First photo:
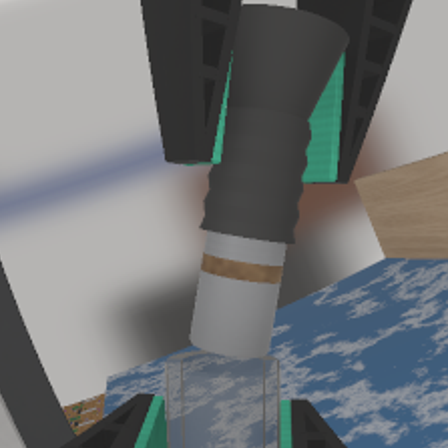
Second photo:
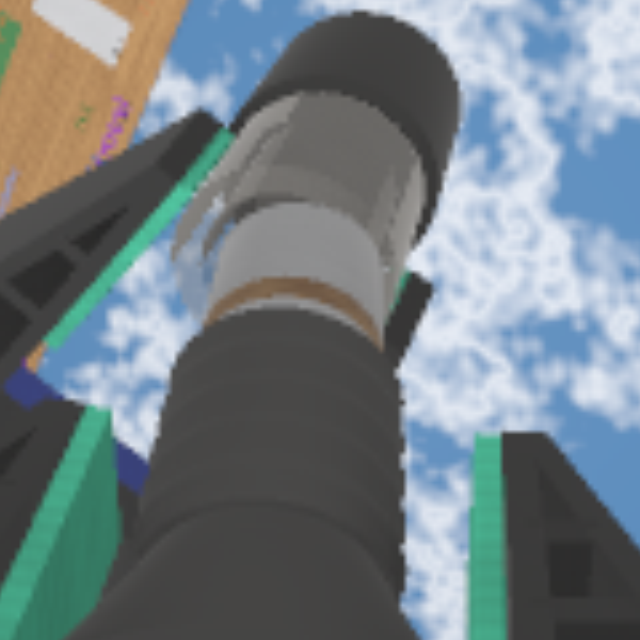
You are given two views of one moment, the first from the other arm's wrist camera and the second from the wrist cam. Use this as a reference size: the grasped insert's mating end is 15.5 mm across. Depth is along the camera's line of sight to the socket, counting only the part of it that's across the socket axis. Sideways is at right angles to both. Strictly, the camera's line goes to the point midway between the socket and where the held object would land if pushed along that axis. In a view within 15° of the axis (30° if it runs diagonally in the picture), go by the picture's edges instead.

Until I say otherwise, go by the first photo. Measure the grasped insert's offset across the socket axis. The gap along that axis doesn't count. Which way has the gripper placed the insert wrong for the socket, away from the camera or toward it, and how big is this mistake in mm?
Away from the camera, 2 mm.
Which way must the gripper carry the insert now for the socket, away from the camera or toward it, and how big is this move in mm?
Toward the camera, 2 mm.
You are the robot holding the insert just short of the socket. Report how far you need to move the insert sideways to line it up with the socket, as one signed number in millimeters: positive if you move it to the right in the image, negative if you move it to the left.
-1 mm
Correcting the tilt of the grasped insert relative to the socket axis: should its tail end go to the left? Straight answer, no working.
Yes
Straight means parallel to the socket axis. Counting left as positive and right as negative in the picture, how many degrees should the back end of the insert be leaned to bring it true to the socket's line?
9°
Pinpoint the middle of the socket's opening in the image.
(222, 362)
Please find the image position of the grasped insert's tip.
(228, 347)
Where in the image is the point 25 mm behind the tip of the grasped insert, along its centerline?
(249, 223)
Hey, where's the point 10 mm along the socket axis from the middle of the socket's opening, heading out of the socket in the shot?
(222, 312)
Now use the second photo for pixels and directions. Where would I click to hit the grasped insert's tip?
(300, 270)
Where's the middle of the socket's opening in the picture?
(282, 269)
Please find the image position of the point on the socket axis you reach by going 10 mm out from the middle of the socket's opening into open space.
(260, 313)
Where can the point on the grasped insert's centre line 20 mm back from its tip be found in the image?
(286, 387)
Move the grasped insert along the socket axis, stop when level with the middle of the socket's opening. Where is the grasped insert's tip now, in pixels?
(305, 260)
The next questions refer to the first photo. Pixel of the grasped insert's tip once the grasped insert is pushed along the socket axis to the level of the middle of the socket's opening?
(228, 359)
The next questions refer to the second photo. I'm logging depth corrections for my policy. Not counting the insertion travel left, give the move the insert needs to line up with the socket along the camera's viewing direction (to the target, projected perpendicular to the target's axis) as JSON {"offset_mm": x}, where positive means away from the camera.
{"offset_mm": 2}
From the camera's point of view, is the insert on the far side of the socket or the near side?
The near side
